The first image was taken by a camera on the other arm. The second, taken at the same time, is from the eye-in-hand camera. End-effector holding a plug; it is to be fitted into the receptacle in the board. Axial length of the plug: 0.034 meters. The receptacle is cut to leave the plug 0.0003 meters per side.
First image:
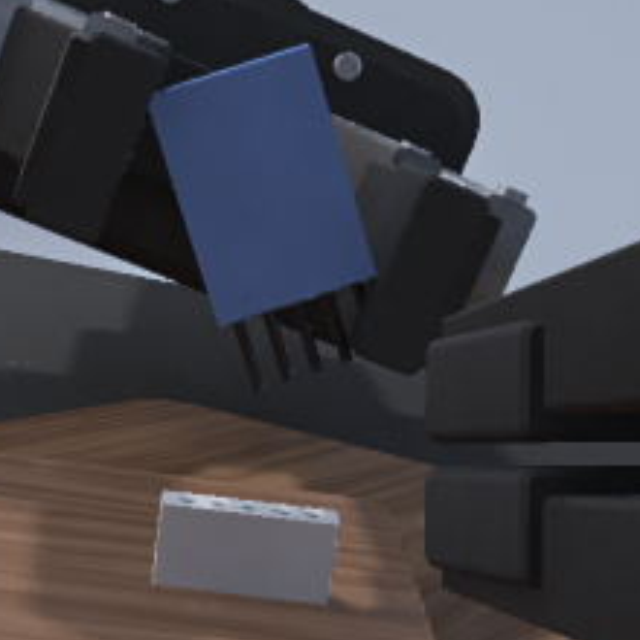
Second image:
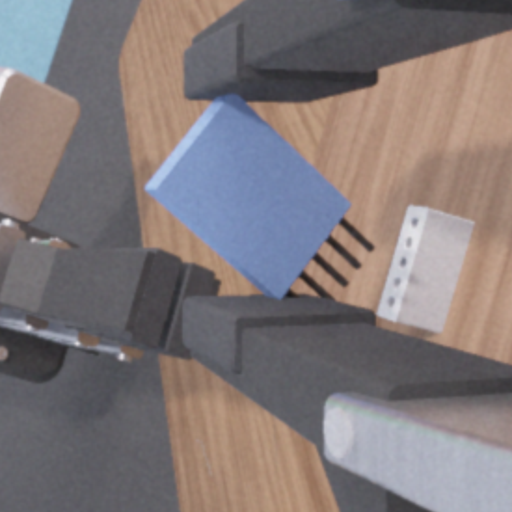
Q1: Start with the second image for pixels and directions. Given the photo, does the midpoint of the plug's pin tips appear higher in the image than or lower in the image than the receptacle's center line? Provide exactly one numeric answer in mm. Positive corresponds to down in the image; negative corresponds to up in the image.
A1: +5.8

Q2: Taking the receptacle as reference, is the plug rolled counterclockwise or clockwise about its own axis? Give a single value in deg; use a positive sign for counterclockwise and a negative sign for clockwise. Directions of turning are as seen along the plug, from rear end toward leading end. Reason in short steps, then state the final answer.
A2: Across its leading end, its midline runs from [317, 323] to [374, 246]
Matched to the receptacle, that would run from [315, 322] to [375, 246]
So it's rolled about 4° counterclockwise
Answer: +4

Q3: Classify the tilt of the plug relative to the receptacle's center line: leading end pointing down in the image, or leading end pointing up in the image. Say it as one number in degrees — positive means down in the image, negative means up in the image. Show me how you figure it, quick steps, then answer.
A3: Leading end at [345, 284]
30 mm back along its center line: [209, 159]
If it were straight, that would be at [168, 236]
The difference has a component of 85.7 px up in the image
At about 6.86 px/mm, that's 85.7 / 6.86 = 12.5 mm
Its rear end leans asin(12.5 / 30) = 25° that way, so its leading end points down in the image
Answer: +25

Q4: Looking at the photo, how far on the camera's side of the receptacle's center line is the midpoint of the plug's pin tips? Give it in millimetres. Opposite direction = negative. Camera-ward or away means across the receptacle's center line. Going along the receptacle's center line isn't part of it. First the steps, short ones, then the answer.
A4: The second image: leading end at [345, 284], receptacle at [402, 262]
The first image: leading end at [317, 370], receptacle at [250, 507]
Let g be the gap along the axis, d the offset away from the second image's camera, and s the offset downward in the second image
s ≈ 5.8 mm
In the second image it looks 7.0 mm out along the axis: 0.83 g + 0.56 d - 0.01 s = 7.0
In the first image it looks 16.5 mm out along the axis: 0.97 g - 0.25 d + 0.01 s = 16.5
Solving: g = 14.6 mm, d = -9.1 mm
Answer: +9.1

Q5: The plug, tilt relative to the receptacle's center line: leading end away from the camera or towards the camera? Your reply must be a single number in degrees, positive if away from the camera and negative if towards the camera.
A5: 0
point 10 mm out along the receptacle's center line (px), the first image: [262, 419]
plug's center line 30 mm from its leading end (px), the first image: [238, 109]
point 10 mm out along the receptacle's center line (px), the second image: [351, 248]
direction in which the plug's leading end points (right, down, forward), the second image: [0.74, 0.62, 0.26]
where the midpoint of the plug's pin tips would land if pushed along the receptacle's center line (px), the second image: [424, 305]
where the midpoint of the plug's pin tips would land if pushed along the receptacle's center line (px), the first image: [300, 493]

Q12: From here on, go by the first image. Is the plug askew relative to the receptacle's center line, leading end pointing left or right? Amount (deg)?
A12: right, 25°
